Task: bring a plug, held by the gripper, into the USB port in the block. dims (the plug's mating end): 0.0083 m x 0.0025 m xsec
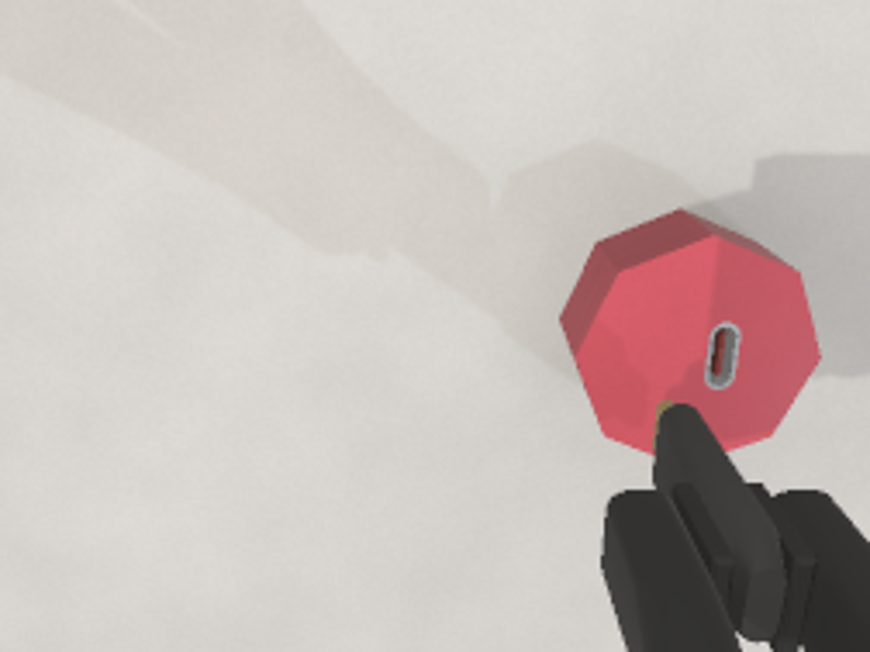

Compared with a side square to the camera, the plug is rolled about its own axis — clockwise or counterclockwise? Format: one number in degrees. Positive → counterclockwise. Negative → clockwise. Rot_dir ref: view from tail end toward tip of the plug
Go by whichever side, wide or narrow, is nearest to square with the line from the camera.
-31

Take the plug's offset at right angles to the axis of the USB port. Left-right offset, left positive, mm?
8.3 mm

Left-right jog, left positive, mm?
-8.3 mm

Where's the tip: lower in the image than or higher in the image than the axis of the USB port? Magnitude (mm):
lower, 9.2 mm

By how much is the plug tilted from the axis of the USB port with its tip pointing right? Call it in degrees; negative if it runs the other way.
0

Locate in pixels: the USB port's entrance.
(722, 356)

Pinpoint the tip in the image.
(663, 426)

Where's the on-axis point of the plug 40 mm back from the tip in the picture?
(754, 590)

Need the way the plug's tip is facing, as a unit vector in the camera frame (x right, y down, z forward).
[0.00, -0.42, 0.91]

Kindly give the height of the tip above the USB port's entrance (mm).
3.6 mm

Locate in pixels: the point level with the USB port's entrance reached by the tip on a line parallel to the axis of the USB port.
(657, 415)
